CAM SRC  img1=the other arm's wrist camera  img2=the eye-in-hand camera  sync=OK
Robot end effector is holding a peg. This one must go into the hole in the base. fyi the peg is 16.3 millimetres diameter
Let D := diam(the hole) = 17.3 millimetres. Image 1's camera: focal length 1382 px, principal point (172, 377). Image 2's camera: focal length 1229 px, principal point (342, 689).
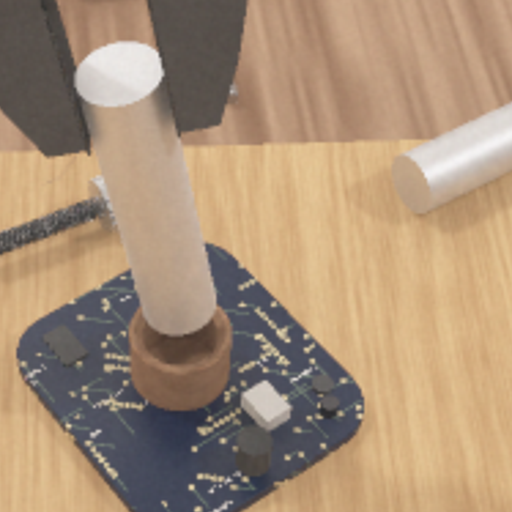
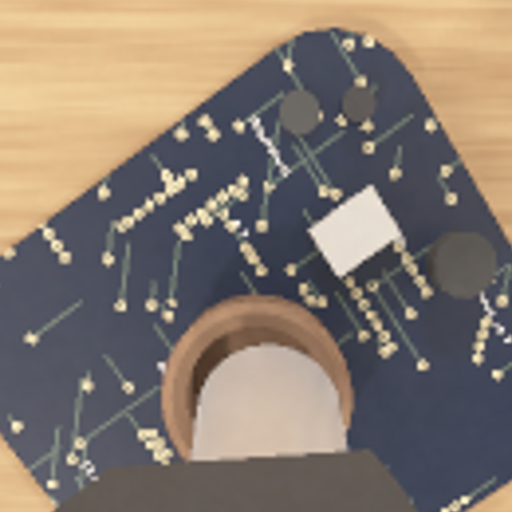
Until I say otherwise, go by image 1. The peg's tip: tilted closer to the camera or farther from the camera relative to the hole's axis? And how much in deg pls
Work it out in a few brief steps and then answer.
If it were straight, the peg would be seen about 38° from end-on
It's seen about 38° from end-on
Its back end leans 38 - 38 = 0°
So: 0 degrees
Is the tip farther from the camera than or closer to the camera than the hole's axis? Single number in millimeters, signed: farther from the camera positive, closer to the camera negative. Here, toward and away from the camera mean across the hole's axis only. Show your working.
Tip at (179, 305), hole at (180, 330)
Gap along the axis ≈ 11.1 mm
Pushed straight in, it lands at (179, 335)
Its miss has a component of 5.2 px closer to the camera
Scale that way ≈ 3.53 px/mm
Offset = 5.2 / 3.53 = 1.5 mm
So: -1.5
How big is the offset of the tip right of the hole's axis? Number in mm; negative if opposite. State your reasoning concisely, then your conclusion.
Tip at (179, 305), hole at (180, 330)
Gap along the axis ≈ 11.1 mm
Pushed straight in, it lands at (179, 335)
Its miss has a component of 0.7 px left
Scale that way ≈ 4.43 px/mm
Offset = 0.7 / 4.43 = 0.2 mm
So: -0.2
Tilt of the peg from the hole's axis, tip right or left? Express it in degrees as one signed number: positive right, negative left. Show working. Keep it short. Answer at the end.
Tip at (179, 305)
50 mm back along its center line: (138, 146)
If it were straight, that would be at (182, 141)
The difference has a component of 43.9 px left
At about 5.27 px/mm, that's 43.9 / 5.27 = 8.3 mm
Its back end leans asin(8.3 / 50) = 10° that way, so its tip points right
So: 10
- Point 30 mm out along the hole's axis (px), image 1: (181, 243)
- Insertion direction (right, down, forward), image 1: [0.00, 0.58, 0.82]
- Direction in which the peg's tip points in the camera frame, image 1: [0.16, 0.56, 0.81]
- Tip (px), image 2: (269, 416)
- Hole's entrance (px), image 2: (257, 401)
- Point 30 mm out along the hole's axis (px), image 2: (253, 443)
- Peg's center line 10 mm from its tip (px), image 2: (269, 446)
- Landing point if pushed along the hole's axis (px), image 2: (269, 403)
